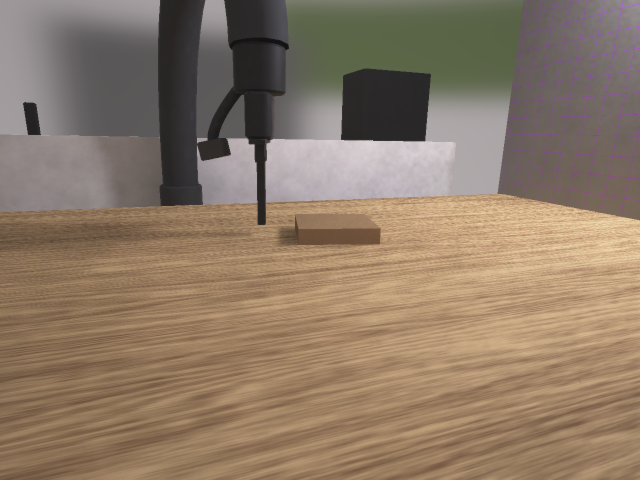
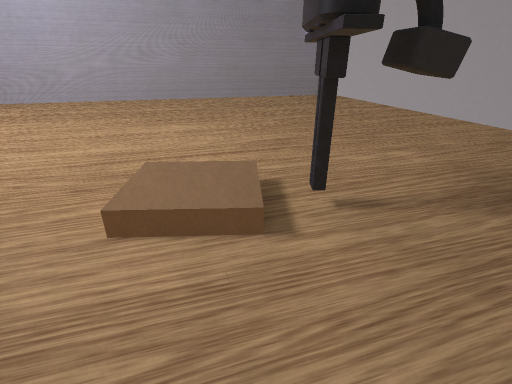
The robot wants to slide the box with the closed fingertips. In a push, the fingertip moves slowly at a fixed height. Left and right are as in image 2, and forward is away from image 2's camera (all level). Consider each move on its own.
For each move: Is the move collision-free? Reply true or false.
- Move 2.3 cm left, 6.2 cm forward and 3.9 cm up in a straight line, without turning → true
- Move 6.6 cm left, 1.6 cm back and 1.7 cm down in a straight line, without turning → false
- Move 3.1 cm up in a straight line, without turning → true
